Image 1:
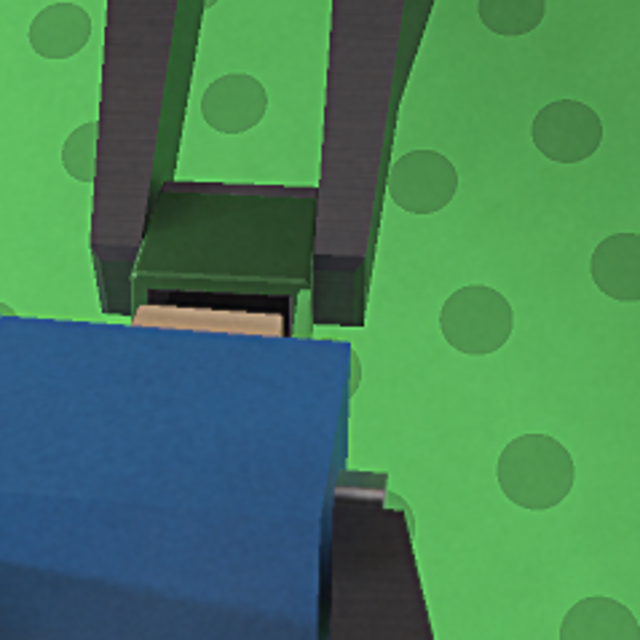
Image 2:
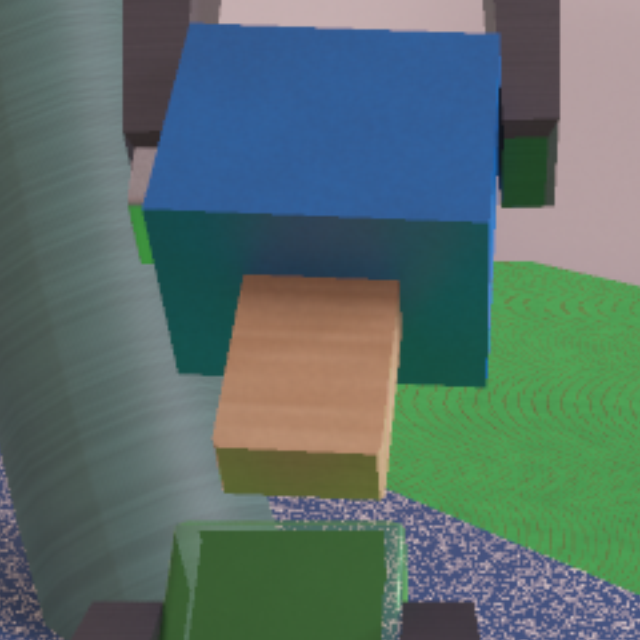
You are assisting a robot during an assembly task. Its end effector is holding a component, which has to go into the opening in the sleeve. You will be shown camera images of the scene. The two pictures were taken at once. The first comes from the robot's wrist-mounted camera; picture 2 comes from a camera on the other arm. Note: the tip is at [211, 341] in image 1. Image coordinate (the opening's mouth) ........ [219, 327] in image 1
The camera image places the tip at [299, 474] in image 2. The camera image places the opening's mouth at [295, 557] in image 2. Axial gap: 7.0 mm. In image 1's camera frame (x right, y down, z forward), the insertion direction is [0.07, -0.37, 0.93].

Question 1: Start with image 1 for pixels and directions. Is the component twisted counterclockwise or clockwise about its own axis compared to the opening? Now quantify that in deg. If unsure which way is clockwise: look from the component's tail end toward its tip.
0°
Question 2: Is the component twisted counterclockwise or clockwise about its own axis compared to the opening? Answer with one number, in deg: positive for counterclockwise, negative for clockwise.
0
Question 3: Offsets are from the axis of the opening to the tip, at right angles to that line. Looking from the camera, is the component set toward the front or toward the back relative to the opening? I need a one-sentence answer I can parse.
It is set toward the front.
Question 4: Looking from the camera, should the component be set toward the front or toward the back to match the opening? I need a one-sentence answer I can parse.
It should be set toward the back.
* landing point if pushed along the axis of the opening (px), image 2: [293, 543]
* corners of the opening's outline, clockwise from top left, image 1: [149, 290], [289, 297], [288, 362], [151, 355]
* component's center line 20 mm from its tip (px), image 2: [324, 300]
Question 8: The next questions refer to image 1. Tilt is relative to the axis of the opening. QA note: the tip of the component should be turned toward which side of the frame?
Left
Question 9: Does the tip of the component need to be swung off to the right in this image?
No.
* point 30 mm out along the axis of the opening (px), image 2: [316, 291]
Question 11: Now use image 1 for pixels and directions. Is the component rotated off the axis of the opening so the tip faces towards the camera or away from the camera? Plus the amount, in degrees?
1° towards
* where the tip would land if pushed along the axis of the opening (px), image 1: [219, 308]
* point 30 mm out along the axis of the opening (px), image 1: [183, 490]
